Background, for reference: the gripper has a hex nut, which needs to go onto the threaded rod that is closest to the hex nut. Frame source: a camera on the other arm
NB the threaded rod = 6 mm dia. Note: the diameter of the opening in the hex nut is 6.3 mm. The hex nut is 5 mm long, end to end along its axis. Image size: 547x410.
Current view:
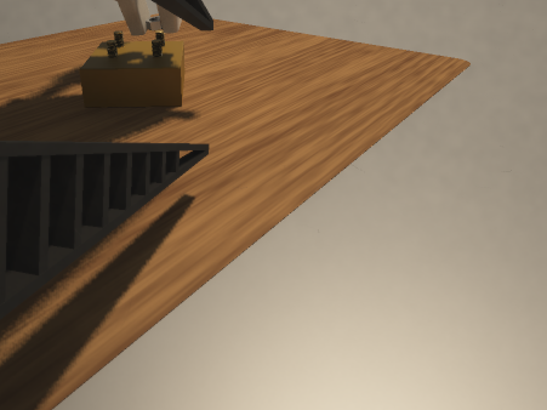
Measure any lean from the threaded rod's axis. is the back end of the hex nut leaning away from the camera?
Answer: no
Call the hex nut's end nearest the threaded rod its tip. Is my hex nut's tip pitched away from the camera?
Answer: Yes.
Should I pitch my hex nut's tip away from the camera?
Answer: No.
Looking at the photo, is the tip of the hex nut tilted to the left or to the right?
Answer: To the right.
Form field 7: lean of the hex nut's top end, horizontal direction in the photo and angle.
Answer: Left, 8°
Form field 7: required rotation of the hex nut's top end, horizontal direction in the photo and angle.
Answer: Right, 8°
